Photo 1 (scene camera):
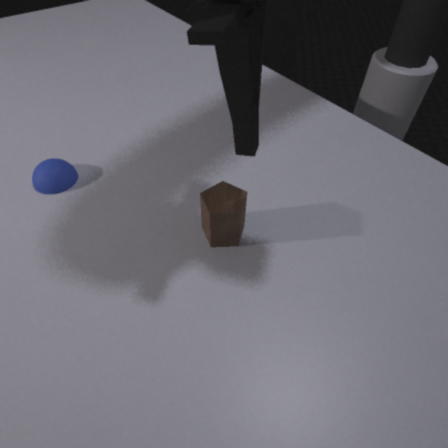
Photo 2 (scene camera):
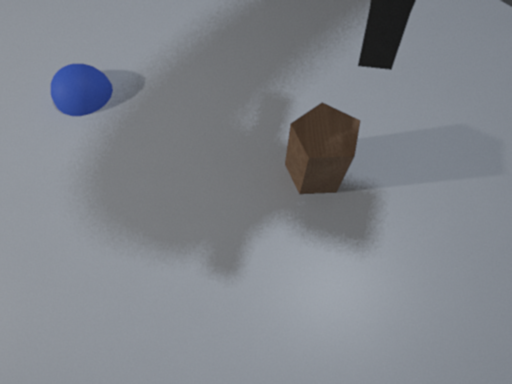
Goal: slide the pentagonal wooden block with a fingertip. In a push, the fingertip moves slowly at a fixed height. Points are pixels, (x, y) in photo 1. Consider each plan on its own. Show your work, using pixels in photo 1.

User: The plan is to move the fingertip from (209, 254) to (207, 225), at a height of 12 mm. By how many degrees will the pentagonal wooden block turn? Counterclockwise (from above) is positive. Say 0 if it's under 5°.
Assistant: Center of mass: (223, 216)
Looking along the push, its line passes 14 mm left of the center of mass.
Pushing on the left turns it clockwise.
Answer: -46

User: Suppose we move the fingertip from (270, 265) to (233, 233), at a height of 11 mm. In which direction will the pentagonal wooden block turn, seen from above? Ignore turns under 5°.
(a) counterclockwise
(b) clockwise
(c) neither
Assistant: Center of mass: (223, 216)
Looking along the push, its line passes 1 mm left of the center of mass.
That leaves almost no lever to turn it.
Answer: c

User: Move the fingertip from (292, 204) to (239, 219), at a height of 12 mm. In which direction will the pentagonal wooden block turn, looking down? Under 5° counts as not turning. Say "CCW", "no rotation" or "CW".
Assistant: Center of mass: (223, 216)
The line of the push goes through the center of mass.
That leaves almost no lever to turn it.
Answer: no rotation

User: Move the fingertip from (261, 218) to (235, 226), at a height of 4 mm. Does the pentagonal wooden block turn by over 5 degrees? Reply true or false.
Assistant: Center of mass: (223, 216)
The line of the push goes through the center of mass.
That leaves almost no lever to turn it.
Answer: false

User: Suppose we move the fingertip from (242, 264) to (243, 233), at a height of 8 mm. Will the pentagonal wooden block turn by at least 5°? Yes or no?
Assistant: Center of mass: (223, 216)
Looking along the push, its line passes 17 mm right of the center of mass.
Pushing on the right turns it counterclockwise.
Answer: Yes
